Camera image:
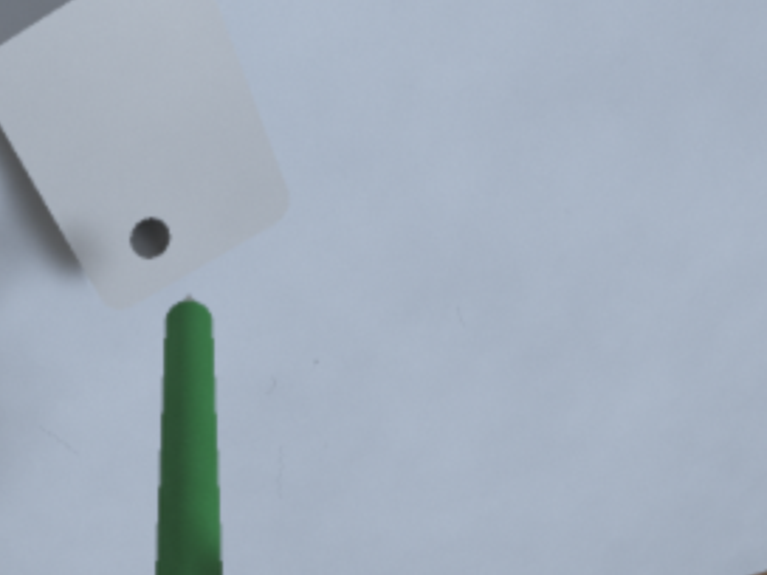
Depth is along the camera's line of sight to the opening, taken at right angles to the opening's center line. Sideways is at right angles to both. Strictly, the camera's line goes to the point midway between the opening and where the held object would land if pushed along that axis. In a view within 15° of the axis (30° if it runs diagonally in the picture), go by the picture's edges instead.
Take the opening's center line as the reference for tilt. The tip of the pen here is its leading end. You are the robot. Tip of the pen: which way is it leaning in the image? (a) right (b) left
a
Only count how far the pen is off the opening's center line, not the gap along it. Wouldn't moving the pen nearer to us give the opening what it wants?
No
